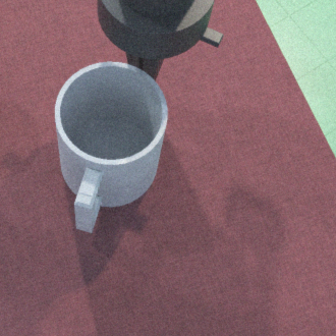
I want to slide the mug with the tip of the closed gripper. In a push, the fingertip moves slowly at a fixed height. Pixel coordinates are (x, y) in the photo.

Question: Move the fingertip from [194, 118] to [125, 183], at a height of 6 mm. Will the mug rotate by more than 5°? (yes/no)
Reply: yes
